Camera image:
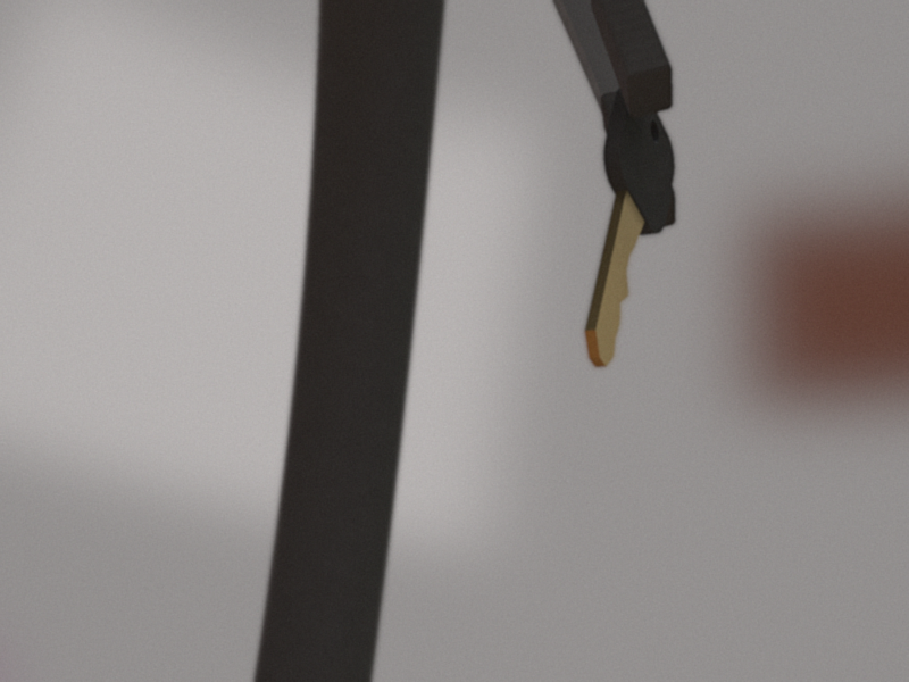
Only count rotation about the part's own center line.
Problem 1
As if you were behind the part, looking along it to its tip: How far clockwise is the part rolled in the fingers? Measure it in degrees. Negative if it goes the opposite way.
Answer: 18.3
